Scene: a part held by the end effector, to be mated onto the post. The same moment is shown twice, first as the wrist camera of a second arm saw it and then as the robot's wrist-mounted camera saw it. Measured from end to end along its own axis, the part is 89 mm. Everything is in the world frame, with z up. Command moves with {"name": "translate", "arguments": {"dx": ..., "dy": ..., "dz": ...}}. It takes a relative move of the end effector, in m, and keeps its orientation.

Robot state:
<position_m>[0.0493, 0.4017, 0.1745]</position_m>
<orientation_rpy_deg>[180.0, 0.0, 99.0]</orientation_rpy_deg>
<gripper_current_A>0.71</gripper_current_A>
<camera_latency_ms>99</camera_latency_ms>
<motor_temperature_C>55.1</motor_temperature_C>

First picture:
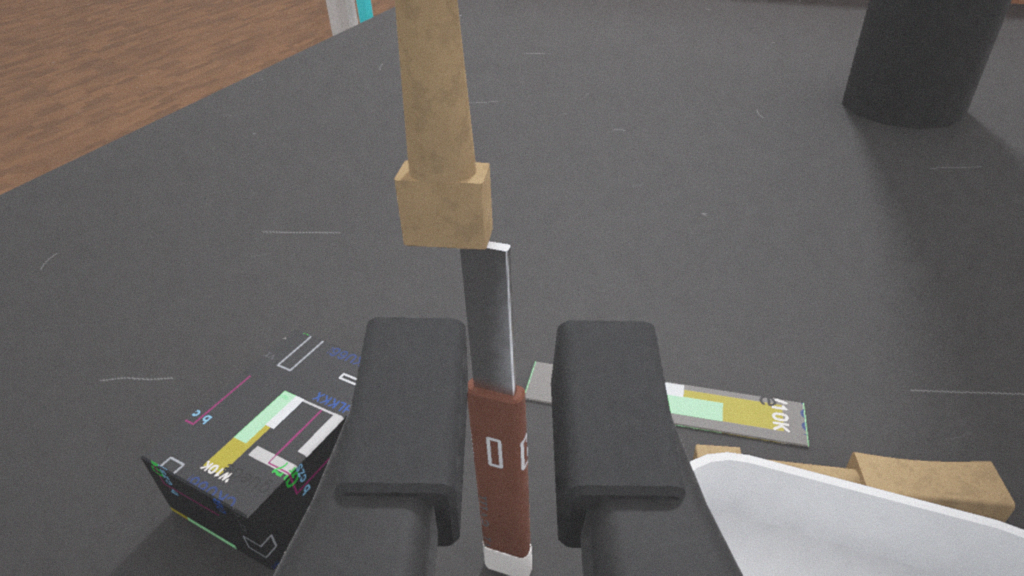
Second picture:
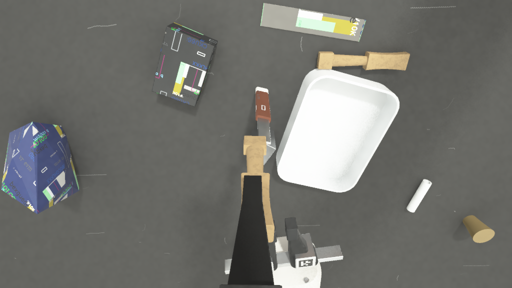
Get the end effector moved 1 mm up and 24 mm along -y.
{"name": "translate", "arguments": {"dx": 0.0000, "dy": -0.0240, "dz": 0.0010}}

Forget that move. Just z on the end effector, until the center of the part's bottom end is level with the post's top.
{"name": "translate", "arguments": {"dx": 0.0000, "dy": 0.0000, "dz": -0.0003}}
